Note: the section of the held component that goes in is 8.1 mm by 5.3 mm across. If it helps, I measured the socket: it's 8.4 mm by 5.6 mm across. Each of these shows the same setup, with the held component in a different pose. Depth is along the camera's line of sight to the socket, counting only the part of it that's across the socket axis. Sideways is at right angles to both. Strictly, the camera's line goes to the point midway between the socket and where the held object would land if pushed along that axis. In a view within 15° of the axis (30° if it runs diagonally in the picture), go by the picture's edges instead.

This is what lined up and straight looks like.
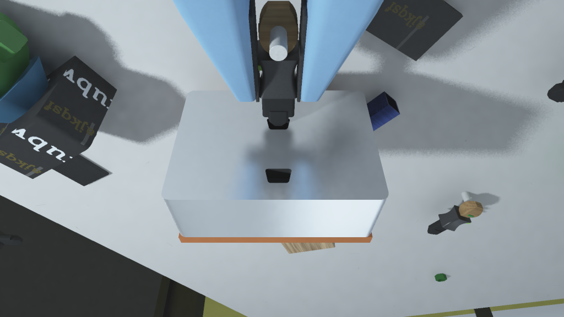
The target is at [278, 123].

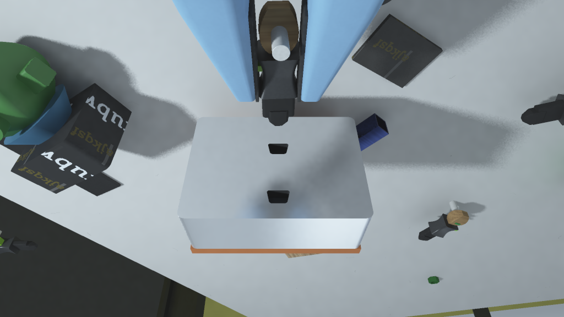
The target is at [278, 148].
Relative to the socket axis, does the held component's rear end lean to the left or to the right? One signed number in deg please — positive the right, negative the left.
0

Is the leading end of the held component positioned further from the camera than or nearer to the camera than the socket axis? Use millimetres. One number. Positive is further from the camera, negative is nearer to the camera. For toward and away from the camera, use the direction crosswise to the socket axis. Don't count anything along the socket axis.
-3.8

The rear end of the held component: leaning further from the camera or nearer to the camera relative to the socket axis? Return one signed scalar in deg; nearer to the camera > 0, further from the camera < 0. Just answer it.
0

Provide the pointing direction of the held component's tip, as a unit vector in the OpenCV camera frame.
[0.00, 0.63, 0.77]

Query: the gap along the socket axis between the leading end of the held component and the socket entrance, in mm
18.1

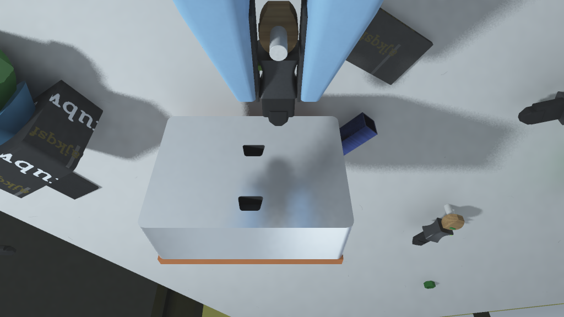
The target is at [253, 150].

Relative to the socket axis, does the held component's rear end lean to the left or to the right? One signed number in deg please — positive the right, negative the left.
0

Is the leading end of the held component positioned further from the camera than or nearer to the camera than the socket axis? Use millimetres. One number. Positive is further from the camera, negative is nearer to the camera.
3.5

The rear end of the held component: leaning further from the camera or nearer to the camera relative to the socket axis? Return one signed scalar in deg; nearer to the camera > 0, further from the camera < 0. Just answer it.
0

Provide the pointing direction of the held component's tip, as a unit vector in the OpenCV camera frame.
[0.00, 0.63, 0.77]

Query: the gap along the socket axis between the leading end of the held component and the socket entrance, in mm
10.2

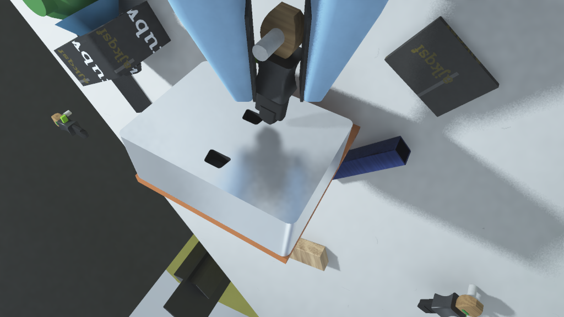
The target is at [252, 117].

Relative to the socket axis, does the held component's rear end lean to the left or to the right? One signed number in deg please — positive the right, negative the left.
4

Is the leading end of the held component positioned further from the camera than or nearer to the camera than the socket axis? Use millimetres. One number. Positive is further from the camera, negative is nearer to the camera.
-3.7

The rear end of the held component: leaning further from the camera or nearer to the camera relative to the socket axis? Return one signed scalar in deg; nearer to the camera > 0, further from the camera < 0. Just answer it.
3

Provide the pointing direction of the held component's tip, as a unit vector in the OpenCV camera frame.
[-0.14, 0.58, 0.80]

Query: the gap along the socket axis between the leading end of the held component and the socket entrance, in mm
2.0

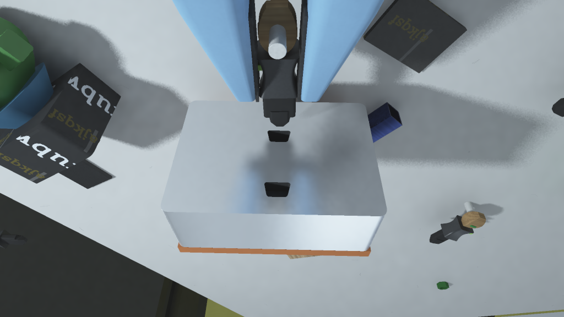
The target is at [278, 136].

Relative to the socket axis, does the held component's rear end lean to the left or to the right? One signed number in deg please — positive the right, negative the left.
-1

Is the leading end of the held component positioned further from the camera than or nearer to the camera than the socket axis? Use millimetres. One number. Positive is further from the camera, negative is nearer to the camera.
2.8

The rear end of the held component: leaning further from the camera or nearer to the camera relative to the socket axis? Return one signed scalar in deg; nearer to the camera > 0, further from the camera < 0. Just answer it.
-1

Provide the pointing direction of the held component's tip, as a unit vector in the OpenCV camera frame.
[0.02, 0.65, 0.76]

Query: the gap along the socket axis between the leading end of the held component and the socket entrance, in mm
3.2

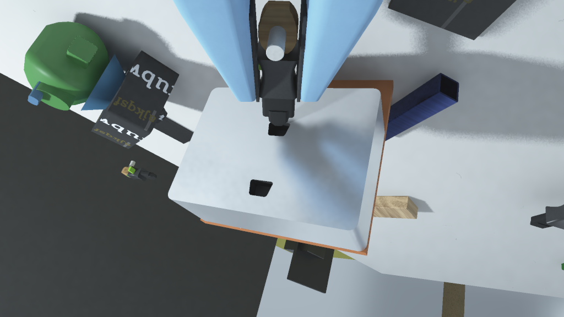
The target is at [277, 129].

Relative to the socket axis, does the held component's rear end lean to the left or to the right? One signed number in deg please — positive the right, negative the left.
21

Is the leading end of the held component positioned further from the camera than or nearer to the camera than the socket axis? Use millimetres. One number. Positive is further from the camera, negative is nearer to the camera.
1.4

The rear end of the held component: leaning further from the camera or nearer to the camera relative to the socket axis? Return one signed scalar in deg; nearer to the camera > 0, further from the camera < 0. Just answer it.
-2

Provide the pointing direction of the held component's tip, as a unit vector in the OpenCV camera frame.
[0.00, 0.63, 0.77]

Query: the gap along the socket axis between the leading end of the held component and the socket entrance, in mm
0.9
